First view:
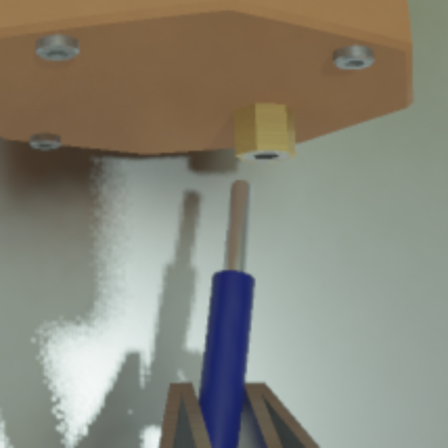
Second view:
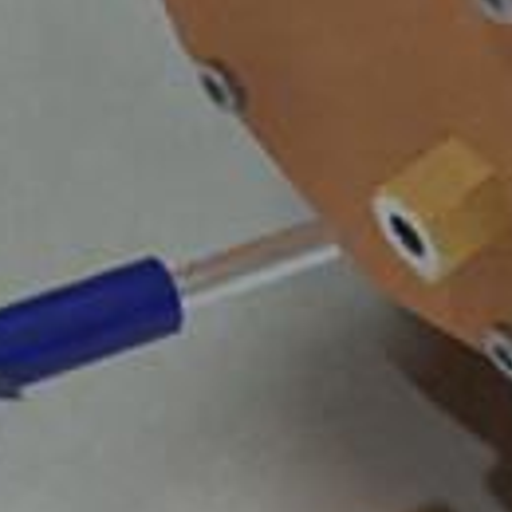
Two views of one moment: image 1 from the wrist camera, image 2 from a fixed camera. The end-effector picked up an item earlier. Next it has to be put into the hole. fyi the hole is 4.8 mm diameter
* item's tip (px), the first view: (242, 183)
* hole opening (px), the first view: (265, 156)
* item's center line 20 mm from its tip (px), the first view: (232, 289)
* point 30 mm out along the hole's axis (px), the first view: (271, 326)
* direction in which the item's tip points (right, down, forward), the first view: [0.17, -0.93, 0.32]
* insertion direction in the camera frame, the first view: [0.00, -1.00, 0.08]
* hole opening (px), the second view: (407, 235)
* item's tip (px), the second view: (333, 235)
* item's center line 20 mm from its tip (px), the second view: (142, 302)
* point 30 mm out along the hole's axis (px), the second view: (153, 426)
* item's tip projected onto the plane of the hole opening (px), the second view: (374, 204)
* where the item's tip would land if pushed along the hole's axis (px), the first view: (241, 155)

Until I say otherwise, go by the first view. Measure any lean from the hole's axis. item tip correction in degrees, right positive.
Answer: -5.9

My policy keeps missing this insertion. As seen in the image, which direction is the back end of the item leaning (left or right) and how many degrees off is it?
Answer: Left, 5.9 degrees

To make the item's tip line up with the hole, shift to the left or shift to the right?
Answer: right

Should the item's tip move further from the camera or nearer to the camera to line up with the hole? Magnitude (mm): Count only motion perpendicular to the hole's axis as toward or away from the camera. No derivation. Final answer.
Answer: 1.3 mm further

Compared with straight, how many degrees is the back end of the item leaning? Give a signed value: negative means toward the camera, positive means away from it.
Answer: -16.6°

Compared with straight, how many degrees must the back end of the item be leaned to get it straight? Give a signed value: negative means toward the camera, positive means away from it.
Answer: +16.6°
